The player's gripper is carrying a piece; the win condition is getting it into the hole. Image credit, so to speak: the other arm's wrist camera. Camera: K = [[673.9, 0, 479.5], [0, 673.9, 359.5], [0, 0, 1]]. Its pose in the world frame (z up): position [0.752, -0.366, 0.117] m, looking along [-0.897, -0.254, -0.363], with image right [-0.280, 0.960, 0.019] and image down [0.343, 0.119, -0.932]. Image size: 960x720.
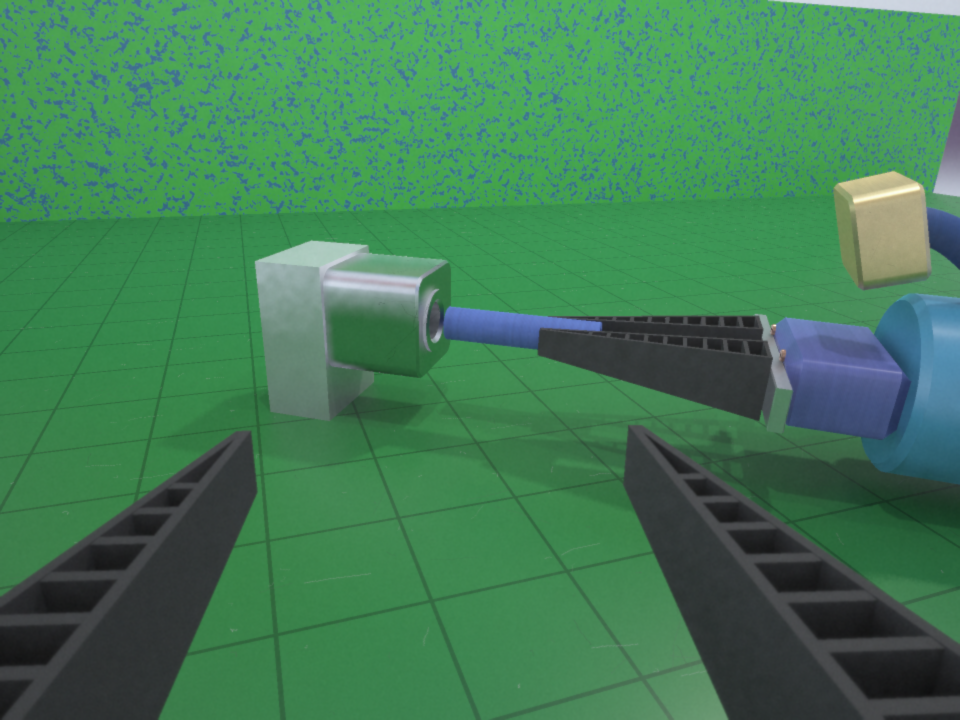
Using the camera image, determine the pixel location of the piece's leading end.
(448, 322)
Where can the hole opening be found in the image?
(436, 320)
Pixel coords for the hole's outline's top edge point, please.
(438, 302)
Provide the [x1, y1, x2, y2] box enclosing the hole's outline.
[430, 302, 443, 339]
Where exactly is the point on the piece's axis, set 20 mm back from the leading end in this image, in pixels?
(488, 327)
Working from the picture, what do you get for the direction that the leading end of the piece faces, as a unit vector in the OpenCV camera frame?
[-0.96, -0.12, 0.25]
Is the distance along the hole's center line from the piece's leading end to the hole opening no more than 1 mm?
No
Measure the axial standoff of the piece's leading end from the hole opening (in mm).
5.8
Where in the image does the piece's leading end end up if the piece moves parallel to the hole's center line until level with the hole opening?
(437, 321)
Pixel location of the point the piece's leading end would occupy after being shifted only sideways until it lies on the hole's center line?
(448, 322)
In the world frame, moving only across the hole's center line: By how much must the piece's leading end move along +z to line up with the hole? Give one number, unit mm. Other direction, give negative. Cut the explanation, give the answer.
0.6
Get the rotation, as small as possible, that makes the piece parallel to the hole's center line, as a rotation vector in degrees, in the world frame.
[0, 0, 0]
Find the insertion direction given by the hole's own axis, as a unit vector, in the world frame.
[0.00, -1.00, 0.00]
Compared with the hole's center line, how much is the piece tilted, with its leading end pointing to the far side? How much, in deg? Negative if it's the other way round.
0
